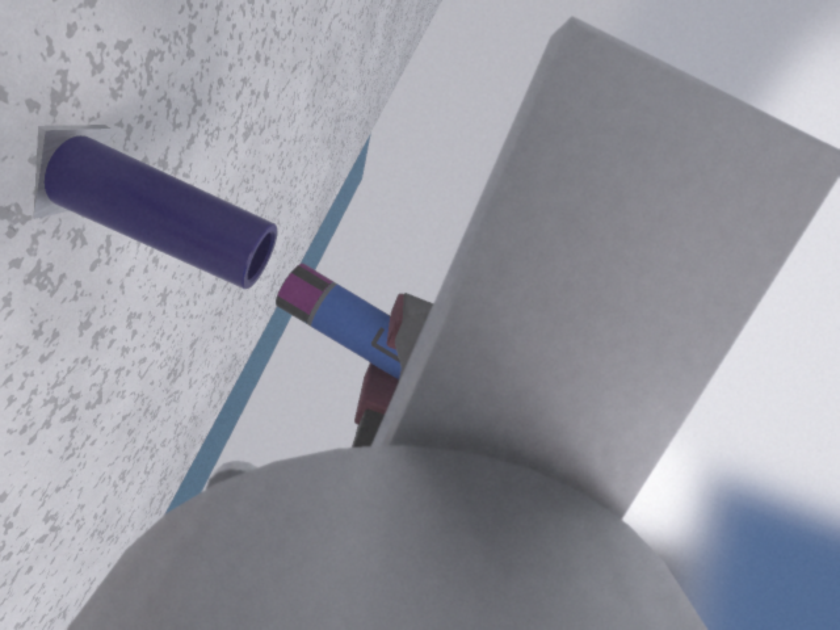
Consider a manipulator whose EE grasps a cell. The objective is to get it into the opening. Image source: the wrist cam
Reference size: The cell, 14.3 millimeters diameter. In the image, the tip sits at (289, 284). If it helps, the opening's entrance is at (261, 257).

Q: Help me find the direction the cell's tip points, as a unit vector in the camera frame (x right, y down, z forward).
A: [-0.86, -0.52, -0.01]

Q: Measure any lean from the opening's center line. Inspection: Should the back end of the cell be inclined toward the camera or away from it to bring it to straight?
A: The back end should be inclined 4° away from the camera.

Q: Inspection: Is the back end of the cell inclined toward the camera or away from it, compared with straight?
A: The back end is inclined 4° toward the camera.

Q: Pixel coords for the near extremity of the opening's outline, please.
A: (255, 254)

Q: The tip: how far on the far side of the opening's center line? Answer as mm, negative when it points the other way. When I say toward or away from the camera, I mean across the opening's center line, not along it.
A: -1.6

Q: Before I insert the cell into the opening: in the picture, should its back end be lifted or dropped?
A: Lifted

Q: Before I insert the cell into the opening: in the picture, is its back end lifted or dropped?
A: Dropped

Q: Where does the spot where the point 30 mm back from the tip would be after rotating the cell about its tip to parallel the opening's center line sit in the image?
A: (386, 328)

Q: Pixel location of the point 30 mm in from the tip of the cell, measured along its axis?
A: (380, 338)

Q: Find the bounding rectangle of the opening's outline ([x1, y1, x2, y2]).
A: [248, 233, 273, 280]

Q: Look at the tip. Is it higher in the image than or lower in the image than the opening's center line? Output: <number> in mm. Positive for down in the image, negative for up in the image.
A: +3.6

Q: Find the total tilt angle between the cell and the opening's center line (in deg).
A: 8°
